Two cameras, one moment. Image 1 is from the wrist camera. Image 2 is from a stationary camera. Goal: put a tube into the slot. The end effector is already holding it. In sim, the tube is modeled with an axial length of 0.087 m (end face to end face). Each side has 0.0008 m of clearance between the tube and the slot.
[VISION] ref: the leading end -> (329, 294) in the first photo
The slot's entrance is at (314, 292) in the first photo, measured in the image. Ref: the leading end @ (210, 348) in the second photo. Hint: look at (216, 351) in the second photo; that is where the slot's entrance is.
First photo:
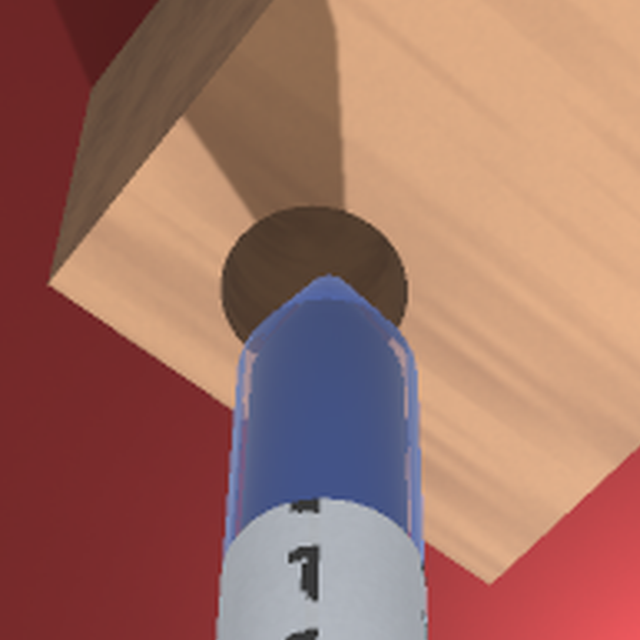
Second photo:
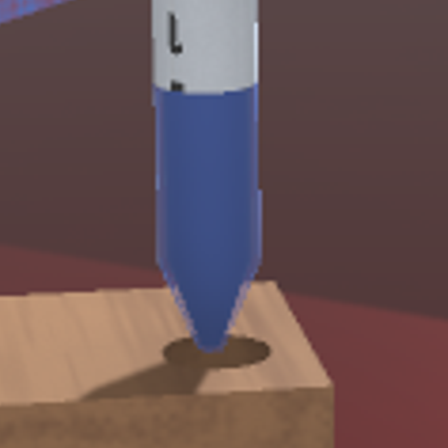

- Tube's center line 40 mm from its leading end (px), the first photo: (323, 561)
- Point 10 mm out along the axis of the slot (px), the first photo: (311, 351)
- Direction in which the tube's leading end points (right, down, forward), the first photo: [0.00, -0.70, 0.72]
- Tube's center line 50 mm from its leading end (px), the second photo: (204, 34)
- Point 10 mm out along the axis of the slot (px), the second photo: (215, 290)
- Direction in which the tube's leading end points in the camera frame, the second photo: [0.04, 0.95, 0.30]
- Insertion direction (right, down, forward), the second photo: [0.03, 0.95, 0.30]
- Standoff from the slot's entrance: 0.2 mm
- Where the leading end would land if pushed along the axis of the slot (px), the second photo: (210, 349)
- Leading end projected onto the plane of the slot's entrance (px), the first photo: (329, 293)

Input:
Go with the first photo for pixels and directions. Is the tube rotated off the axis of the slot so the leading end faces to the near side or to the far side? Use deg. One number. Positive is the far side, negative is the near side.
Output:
0

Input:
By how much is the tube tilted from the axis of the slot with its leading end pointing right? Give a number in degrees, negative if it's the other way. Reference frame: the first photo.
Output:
-1

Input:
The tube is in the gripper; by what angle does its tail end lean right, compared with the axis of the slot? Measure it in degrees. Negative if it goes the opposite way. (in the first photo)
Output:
1
